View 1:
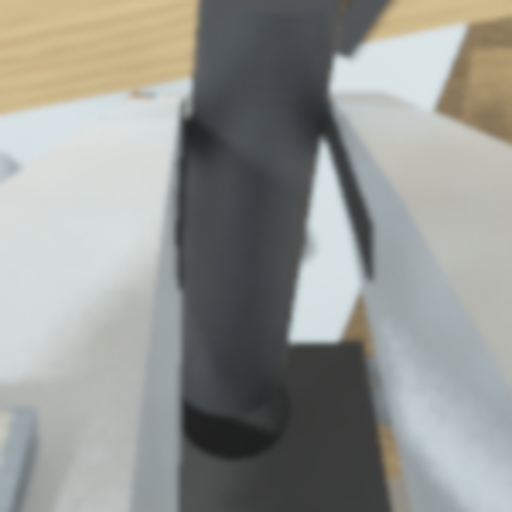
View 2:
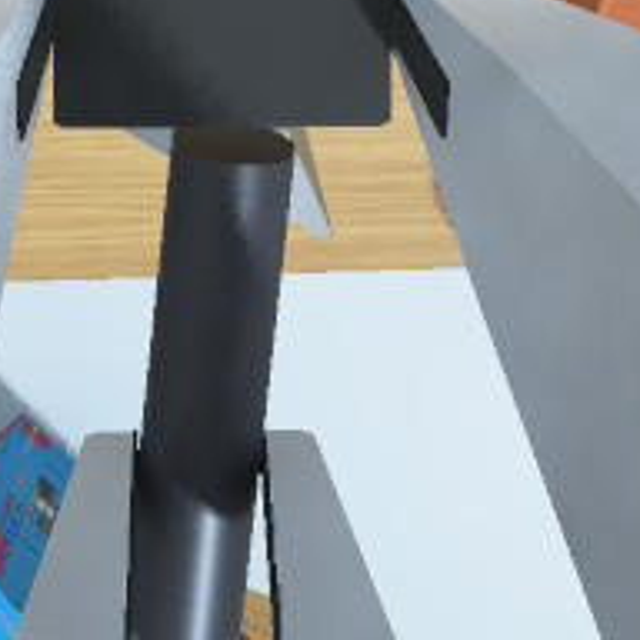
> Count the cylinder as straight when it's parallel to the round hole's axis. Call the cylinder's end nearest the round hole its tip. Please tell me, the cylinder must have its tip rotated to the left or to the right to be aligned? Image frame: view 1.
To the right.
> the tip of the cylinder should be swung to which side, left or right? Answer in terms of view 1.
right
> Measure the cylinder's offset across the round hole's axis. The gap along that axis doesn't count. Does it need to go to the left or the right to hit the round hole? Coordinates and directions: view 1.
right
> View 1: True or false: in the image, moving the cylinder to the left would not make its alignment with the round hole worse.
False
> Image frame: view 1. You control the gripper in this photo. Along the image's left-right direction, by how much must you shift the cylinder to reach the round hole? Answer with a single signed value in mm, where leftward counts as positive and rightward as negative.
-0.9 mm
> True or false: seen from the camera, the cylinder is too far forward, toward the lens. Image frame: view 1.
False
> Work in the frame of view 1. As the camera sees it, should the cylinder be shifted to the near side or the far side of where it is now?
the near side
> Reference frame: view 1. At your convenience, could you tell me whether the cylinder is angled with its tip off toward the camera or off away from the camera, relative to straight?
Toward
